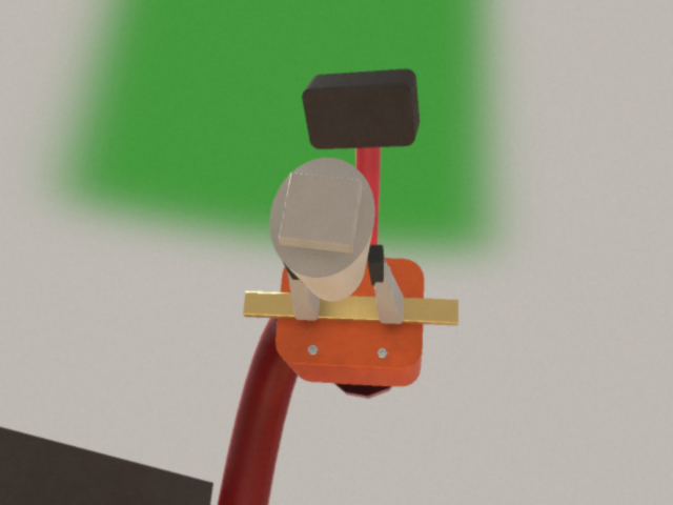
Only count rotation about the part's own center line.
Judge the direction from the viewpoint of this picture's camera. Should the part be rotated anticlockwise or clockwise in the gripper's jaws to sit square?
Anticlockwise
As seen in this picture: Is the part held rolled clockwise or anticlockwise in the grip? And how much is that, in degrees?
5° clockwise
